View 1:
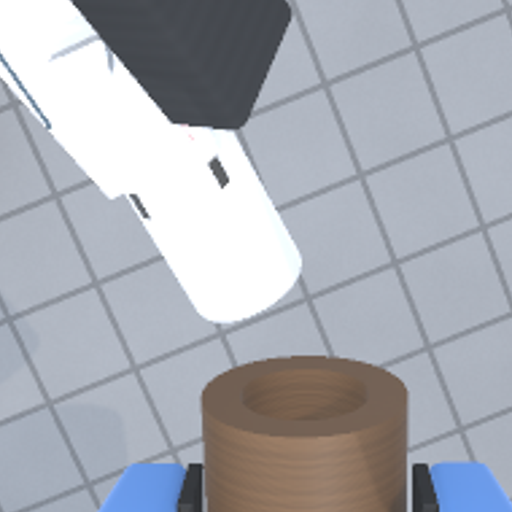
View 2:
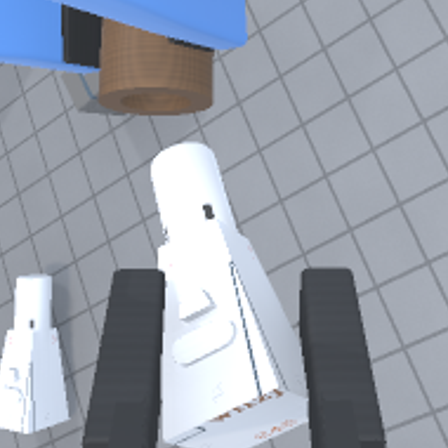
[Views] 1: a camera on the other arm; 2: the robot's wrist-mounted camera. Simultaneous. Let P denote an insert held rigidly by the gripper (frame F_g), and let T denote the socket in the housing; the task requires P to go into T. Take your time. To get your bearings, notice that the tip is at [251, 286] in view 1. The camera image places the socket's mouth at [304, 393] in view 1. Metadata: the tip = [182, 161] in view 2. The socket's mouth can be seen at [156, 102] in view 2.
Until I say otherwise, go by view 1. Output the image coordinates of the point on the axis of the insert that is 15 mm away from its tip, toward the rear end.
[192, 185]
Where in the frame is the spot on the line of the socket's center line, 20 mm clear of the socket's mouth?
[302, 237]
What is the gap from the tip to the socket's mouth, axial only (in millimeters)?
14
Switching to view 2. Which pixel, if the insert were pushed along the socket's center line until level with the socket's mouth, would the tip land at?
[183, 100]
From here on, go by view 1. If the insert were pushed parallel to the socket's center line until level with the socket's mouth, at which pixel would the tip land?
[254, 389]
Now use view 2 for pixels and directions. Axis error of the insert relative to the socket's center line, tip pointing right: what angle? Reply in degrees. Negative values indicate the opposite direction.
-13
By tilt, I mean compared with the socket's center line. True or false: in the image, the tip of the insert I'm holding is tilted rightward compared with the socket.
False
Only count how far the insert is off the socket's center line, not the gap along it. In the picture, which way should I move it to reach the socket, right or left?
left
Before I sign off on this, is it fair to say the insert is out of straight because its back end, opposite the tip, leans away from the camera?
No
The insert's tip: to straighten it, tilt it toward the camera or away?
Toward, by 25°.
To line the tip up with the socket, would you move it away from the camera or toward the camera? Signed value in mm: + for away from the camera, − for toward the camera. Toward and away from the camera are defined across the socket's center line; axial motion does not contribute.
+2
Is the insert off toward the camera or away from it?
toward
